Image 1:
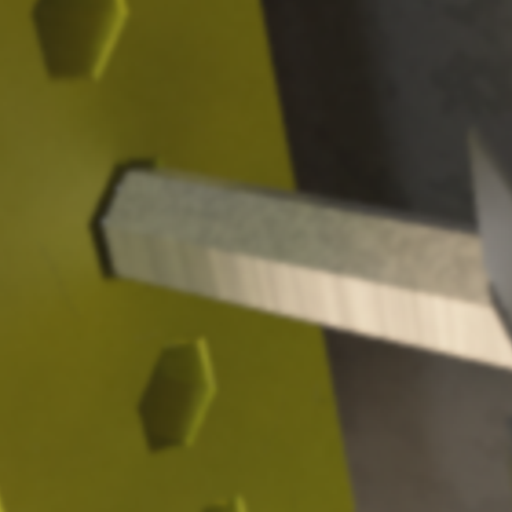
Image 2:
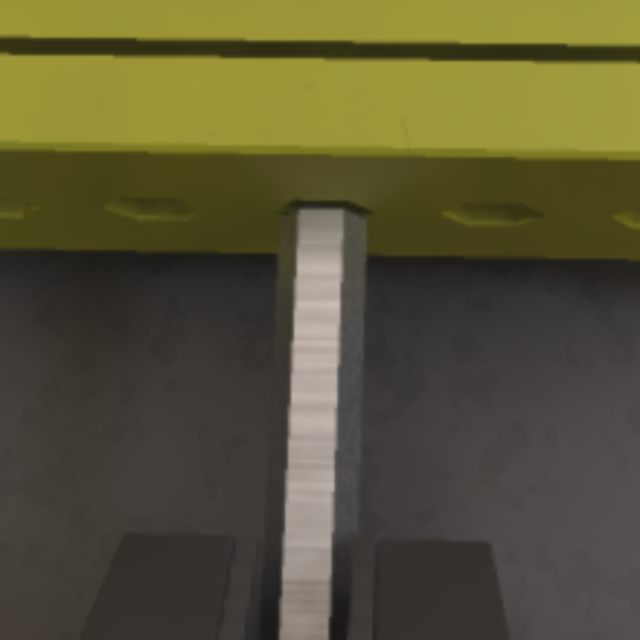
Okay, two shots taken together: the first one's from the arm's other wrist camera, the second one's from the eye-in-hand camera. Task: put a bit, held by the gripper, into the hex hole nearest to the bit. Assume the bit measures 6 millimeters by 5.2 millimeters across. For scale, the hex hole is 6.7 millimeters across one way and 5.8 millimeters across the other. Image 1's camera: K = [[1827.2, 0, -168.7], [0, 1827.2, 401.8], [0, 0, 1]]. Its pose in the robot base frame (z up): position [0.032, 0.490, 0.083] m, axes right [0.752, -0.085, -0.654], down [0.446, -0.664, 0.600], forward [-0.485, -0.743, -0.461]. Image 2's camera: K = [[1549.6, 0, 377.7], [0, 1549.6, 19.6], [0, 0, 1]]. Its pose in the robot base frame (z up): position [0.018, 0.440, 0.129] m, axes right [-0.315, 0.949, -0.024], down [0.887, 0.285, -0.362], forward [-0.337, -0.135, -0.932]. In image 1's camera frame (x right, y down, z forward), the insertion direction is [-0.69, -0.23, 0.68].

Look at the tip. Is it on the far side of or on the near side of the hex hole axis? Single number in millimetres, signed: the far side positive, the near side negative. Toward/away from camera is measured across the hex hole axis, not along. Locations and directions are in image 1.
0.0

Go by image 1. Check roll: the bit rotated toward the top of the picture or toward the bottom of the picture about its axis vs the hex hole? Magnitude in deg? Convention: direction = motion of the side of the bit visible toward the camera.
0 degrees

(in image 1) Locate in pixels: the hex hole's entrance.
[132, 219]

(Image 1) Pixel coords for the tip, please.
[134, 220]

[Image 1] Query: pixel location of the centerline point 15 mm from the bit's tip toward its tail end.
[403, 276]

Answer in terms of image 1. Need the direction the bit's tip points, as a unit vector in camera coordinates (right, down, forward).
[-0.69, -0.24, 0.68]

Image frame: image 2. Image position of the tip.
[323, 214]

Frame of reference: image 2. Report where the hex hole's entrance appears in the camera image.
[323, 211]

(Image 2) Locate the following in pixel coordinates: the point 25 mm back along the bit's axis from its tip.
[308, 599]

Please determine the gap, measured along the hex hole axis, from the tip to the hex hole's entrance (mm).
0.2 mm

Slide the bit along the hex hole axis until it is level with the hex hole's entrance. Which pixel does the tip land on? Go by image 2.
[323, 211]

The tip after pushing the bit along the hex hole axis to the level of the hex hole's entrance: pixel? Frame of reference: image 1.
[132, 219]
